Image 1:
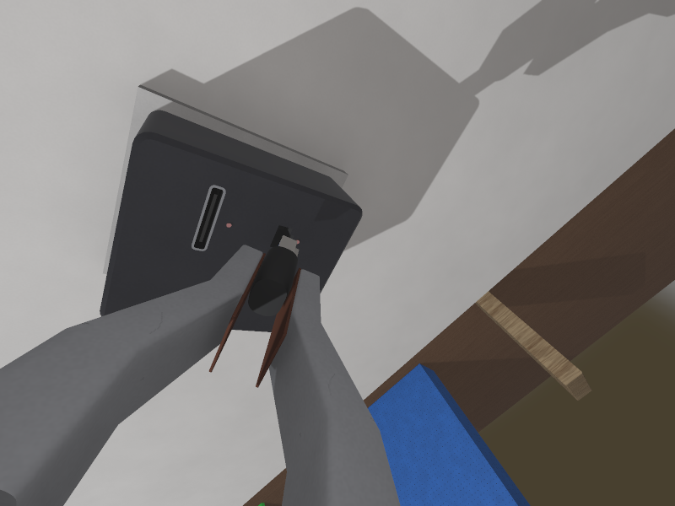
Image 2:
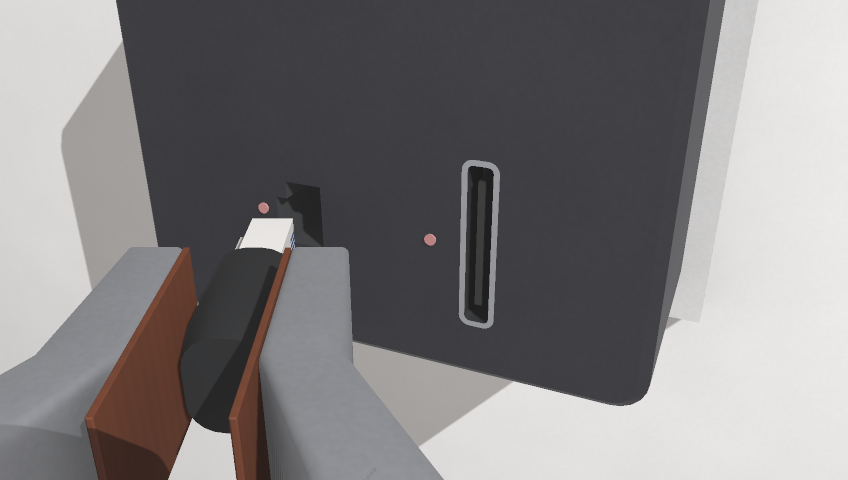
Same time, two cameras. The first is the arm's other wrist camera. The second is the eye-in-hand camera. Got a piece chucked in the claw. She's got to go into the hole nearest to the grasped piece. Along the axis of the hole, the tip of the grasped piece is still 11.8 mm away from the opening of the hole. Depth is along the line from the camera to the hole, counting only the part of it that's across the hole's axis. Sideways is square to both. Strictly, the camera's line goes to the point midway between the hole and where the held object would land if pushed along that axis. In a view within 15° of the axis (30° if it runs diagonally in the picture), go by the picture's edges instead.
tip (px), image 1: (285, 248)
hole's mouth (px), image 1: (281, 237)
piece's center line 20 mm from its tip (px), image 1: (277, 271)
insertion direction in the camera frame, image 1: [-0.36, -0.54, 0.76]
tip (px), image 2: (275, 249)
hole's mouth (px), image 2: (304, 215)
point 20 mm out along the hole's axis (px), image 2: (240, 265)
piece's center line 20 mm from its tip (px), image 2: (253, 312)
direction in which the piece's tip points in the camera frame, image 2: [0.00, -0.44, 0.90]
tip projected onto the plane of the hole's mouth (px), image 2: (310, 220)
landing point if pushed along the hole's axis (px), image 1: (279, 235)
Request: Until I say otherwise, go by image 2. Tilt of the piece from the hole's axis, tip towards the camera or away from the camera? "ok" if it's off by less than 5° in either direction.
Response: away
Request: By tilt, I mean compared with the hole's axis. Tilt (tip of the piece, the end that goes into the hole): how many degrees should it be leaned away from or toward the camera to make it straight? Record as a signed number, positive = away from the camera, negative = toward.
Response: -18°
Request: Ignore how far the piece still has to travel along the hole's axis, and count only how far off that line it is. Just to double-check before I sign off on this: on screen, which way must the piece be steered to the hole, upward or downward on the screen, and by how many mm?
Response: Upward, 1.5 mm
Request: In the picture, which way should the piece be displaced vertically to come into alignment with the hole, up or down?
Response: Up
